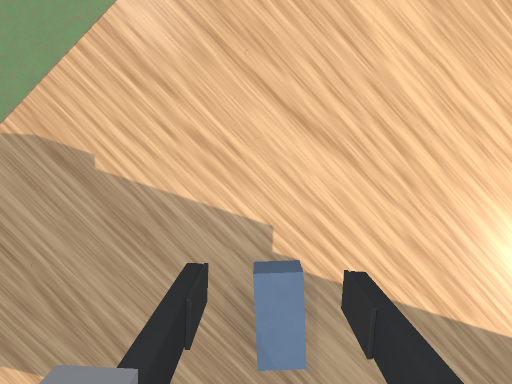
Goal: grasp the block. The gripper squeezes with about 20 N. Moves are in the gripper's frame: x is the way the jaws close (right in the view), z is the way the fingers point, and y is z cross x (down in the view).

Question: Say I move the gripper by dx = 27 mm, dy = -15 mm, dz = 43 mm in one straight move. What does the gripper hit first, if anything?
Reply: The table
